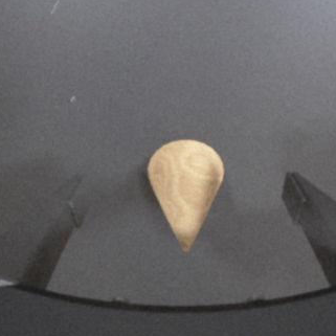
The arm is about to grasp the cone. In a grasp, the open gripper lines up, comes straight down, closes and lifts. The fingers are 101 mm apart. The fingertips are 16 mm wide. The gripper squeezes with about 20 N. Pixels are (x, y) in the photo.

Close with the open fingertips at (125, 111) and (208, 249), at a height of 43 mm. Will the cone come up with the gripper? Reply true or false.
true
